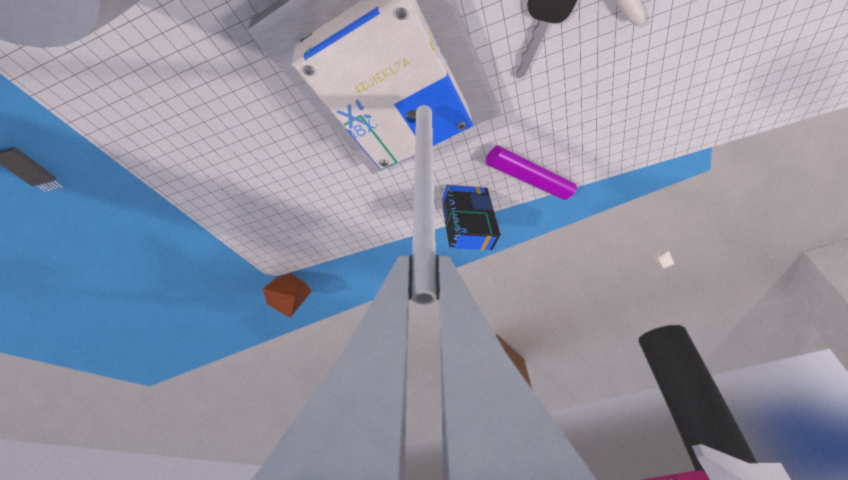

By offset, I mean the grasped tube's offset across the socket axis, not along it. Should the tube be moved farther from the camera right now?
Yes

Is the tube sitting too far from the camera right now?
No

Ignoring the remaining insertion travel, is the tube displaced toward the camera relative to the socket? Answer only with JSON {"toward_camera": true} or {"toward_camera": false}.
{"toward_camera": true}

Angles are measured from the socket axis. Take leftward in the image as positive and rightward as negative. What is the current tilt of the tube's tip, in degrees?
-5°

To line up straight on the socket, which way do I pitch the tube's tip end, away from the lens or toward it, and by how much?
Toward the lens, 5°

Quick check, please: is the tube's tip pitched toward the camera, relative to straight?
No

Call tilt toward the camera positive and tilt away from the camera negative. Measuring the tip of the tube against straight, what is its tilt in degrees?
-5°

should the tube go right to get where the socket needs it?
no
